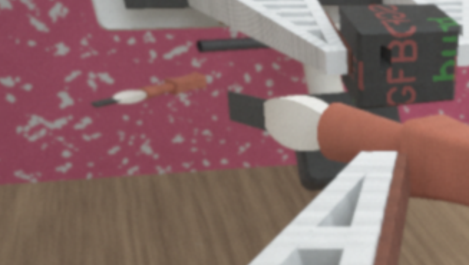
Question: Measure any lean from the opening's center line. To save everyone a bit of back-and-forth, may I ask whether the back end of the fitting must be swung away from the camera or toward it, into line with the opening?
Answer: Away

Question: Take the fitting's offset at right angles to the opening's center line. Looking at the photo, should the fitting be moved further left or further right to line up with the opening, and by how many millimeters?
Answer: Further right, 31 mm

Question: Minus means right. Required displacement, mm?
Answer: -31 mm

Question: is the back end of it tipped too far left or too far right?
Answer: right

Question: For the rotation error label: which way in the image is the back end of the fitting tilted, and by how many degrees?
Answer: Right, 29°

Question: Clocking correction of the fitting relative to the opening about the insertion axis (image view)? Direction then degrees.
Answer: CCW 8 deg
